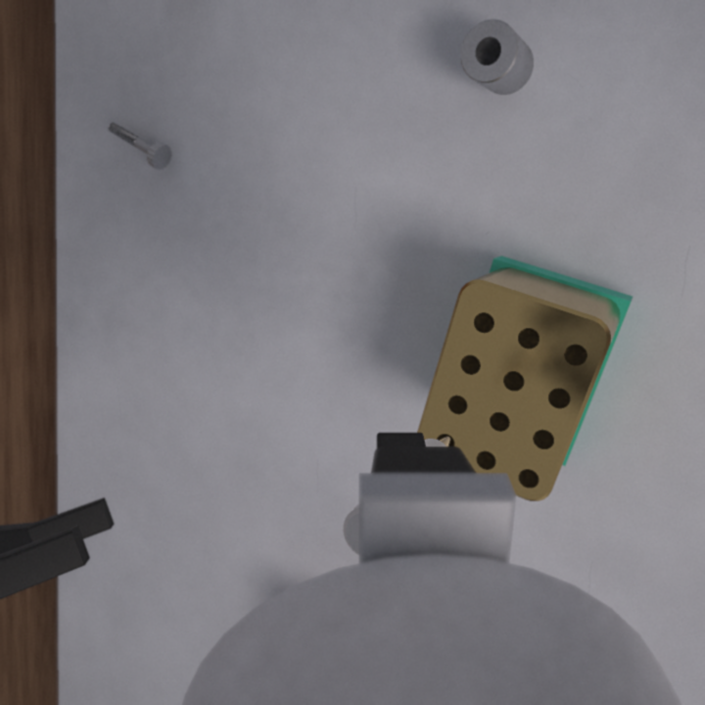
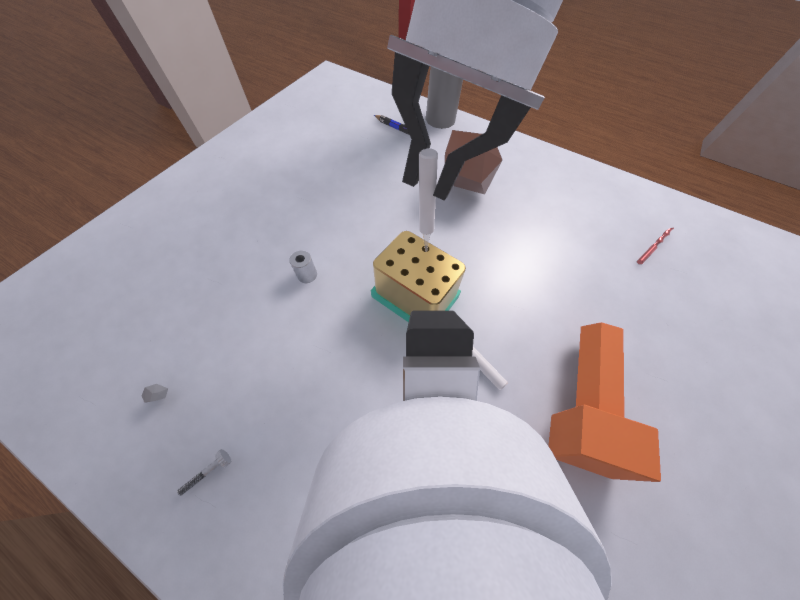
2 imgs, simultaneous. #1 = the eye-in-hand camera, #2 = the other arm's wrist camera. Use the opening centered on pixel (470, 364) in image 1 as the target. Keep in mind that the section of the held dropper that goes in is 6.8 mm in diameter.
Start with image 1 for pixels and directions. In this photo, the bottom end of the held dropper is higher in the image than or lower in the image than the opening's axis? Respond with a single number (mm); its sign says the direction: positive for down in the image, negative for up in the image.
16.2
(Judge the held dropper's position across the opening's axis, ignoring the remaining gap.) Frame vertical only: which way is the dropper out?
Toward the bottom
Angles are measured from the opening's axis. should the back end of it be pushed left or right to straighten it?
left
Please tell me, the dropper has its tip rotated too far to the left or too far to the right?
Too far to the left.
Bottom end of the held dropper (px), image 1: (448, 438)
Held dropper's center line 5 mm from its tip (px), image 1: (444, 442)
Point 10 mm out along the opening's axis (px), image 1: (462, 371)
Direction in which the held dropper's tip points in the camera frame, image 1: [0.33, -0.12, 0.94]
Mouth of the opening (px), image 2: (404, 272)
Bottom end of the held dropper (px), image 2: (426, 251)
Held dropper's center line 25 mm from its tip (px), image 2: (426, 227)
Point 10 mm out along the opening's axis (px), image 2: (405, 266)
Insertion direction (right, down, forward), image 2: [-0.03, 0.47, 0.88]
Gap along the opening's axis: 35.9 mm
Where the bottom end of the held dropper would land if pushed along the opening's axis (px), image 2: (422, 275)
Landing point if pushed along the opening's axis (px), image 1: (477, 407)
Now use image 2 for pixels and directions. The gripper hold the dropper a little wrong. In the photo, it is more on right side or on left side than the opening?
Right side
